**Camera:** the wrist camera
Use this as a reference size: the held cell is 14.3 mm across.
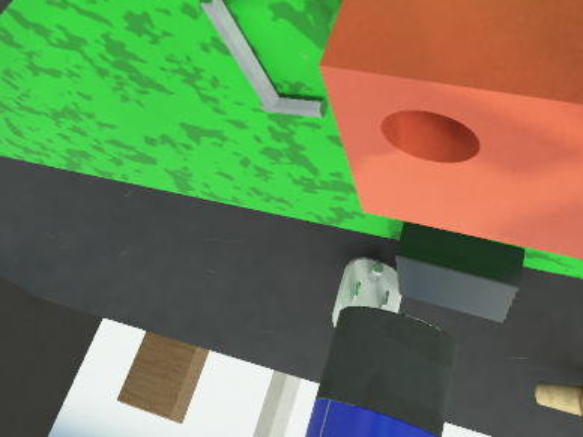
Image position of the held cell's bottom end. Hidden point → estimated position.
[398, 326]
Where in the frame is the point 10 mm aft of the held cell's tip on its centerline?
[377, 417]
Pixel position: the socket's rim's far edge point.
[424, 159]
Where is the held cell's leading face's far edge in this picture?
[394, 339]
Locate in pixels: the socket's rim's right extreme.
[479, 150]
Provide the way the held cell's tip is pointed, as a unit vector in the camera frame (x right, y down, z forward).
[0.29, -0.81, 0.51]
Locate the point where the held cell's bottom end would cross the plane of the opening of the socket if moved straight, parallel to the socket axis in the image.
[444, 124]
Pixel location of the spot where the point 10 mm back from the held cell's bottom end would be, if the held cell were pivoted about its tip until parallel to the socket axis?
[377, 417]
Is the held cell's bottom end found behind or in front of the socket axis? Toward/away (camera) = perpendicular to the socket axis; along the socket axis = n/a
in front
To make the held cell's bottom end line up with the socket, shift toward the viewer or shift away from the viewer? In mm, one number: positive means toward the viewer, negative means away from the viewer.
-4.9
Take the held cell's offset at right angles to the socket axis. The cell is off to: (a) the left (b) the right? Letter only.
b
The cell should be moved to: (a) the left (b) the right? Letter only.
a
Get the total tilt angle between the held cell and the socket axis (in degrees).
0°
